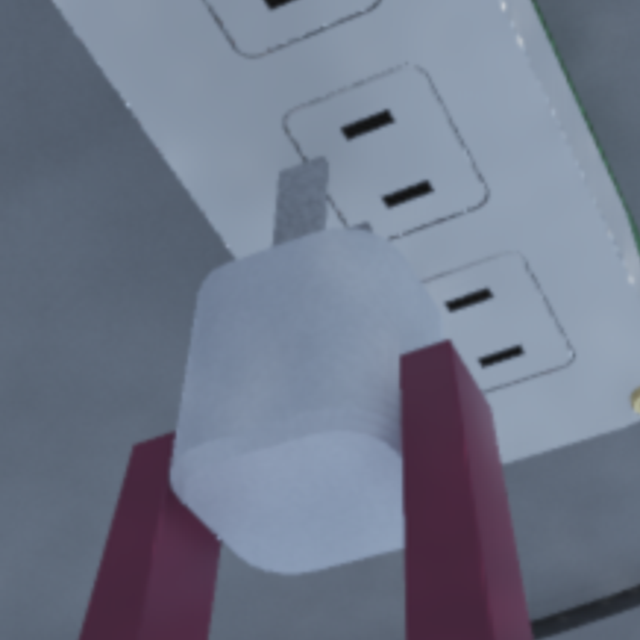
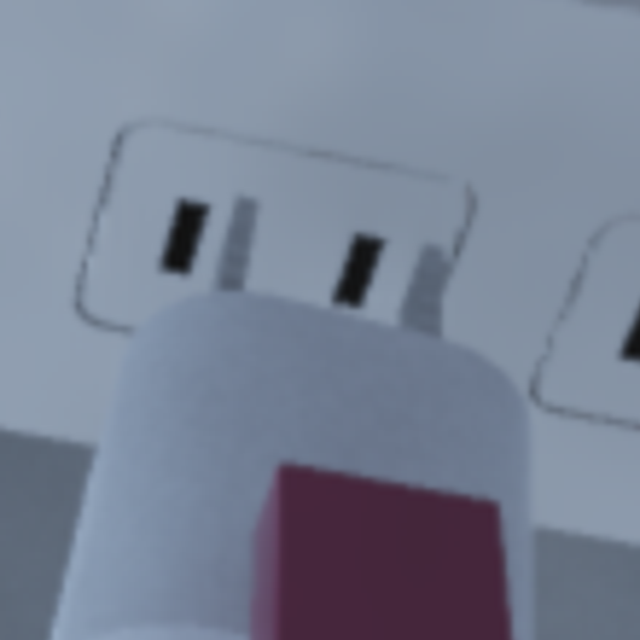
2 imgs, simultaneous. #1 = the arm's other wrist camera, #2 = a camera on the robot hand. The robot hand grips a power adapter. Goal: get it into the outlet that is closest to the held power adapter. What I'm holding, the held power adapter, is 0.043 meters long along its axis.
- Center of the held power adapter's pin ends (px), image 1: (326,198)
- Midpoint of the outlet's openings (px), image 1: (388,160)
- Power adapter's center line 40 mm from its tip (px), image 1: (315,476)
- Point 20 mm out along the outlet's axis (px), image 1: (389,261)
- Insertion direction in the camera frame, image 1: [0.00, -0.53, 0.85]
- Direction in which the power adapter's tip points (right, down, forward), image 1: [-0.01, -0.61, 0.79]
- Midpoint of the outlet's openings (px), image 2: (271,254)
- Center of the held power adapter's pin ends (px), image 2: (330,252)
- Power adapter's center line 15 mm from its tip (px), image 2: (310,418)
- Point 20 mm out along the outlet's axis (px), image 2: (262,480)
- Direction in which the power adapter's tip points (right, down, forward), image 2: [0.10, -0.48, 0.87]
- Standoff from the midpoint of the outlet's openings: 7 mm
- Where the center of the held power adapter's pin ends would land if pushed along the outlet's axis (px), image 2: (331,182)
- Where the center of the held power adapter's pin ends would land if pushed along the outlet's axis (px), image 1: (328,166)

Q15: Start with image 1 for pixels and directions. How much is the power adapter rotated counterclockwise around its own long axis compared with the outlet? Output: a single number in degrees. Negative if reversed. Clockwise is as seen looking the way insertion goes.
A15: 0

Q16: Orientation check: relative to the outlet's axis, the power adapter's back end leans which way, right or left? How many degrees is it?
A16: Right, 1°

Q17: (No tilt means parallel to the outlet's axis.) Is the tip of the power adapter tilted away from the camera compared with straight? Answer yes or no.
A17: no

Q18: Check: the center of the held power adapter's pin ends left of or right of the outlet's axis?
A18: Left

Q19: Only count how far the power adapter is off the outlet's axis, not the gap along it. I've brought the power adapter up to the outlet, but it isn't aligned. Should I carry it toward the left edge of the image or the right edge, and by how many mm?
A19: The right edge, 8 mm

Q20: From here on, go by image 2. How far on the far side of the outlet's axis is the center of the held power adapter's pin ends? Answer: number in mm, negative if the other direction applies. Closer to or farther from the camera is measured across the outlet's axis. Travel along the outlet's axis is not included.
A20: -7

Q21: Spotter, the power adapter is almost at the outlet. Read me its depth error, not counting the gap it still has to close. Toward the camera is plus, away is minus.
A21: +7 mm
